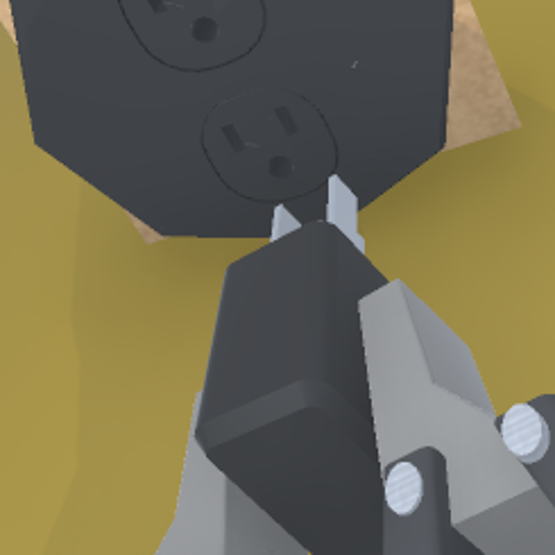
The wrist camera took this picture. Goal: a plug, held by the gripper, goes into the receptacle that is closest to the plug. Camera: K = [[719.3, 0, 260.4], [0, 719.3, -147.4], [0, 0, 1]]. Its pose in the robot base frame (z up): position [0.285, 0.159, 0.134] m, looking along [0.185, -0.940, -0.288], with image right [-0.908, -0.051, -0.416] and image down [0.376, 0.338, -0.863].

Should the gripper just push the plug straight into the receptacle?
No. Tilt the plug's rear end 3.9° right, pivoting on its tip. Roll it 15.0° clockwise, as seen from its rear end. Move the plug 12.6 mm left and 4.2 mm farther from the camera. Then guide it straight in.
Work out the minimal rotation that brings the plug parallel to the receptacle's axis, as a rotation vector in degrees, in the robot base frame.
[-2, 0, 4]
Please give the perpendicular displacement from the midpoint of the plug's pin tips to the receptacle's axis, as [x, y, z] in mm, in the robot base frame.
[13.3, 0.0, 1.2]
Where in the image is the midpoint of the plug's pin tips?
[332, 219]
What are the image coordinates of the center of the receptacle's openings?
[269, 147]
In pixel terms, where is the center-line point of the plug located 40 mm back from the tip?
[324, 460]
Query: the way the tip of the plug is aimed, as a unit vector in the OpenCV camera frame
[0.12, -0.33, 0.94]
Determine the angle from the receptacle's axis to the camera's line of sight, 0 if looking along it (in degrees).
42.1°
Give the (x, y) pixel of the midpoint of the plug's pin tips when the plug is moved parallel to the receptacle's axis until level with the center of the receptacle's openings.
[328, 133]
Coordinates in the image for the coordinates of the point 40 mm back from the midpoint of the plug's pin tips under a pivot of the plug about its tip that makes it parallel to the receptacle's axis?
[345, 462]
